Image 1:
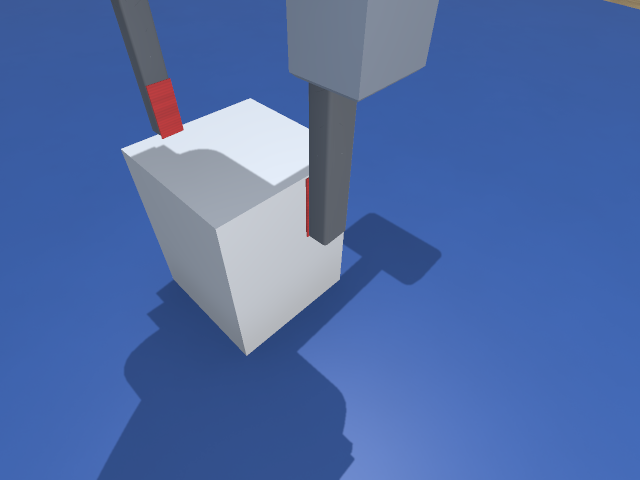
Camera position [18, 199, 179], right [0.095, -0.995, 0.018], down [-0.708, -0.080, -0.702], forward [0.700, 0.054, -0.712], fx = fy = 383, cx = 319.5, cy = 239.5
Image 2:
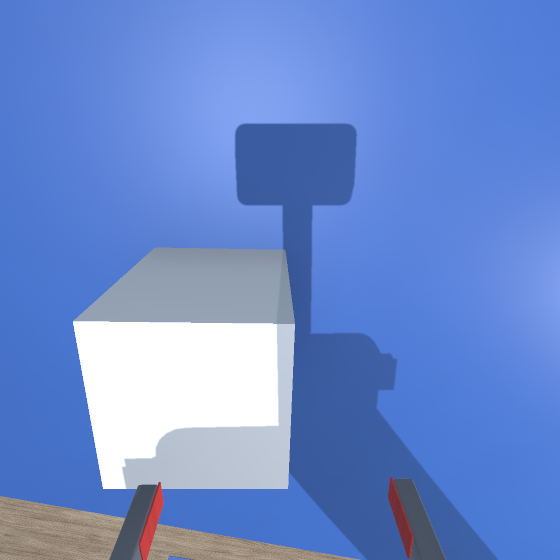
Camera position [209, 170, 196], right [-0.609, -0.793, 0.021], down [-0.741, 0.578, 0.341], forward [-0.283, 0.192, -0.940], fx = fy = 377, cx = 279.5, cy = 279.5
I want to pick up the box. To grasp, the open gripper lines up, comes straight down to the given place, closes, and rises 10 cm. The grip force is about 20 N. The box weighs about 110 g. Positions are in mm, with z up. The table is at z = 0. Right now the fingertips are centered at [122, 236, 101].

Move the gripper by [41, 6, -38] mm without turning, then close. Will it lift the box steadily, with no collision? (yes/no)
yes

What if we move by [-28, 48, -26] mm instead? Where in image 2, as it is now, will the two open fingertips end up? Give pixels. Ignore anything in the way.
[142, 528] and [313, 524]

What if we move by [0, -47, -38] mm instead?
[273, 355] and [460, 352]

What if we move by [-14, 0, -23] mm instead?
[202, 461] and [389, 457]

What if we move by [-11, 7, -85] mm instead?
[208, 375] and [344, 373]

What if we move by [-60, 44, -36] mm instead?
[202, 542] and [356, 538]

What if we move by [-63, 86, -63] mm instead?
[159, 530] and [290, 527]

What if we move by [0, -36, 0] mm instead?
[245, 438] and [484, 433]
